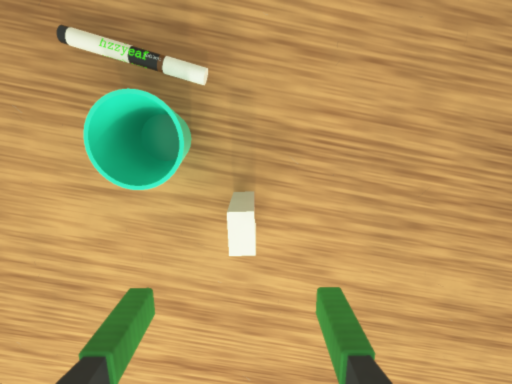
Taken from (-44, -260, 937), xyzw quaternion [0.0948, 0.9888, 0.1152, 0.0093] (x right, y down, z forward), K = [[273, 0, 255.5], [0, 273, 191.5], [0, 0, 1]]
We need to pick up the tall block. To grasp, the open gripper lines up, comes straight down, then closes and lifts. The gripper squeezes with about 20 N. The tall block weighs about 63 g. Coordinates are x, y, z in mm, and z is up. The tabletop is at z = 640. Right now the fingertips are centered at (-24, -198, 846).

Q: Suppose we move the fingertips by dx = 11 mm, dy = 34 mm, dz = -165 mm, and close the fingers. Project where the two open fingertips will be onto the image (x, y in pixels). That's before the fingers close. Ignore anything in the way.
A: (212, 230) and (273, 229)

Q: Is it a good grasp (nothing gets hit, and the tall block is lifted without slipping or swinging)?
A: Yes

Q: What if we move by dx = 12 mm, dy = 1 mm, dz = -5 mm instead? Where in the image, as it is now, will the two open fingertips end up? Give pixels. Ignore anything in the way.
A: (129, 300) and (283, 300)

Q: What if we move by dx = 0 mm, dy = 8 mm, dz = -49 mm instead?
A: (190, 259) and (299, 259)

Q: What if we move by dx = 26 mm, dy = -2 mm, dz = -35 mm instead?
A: (128, 263) and (249, 262)

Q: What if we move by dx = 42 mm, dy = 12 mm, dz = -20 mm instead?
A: (88, 313) and (220, 312)

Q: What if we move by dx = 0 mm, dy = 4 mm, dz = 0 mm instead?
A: (157, 309) and (317, 308)

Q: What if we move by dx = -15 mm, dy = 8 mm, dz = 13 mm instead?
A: (191, 339) and (372, 338)

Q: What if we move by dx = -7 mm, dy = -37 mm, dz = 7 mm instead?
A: (136, 210) and (325, 209)
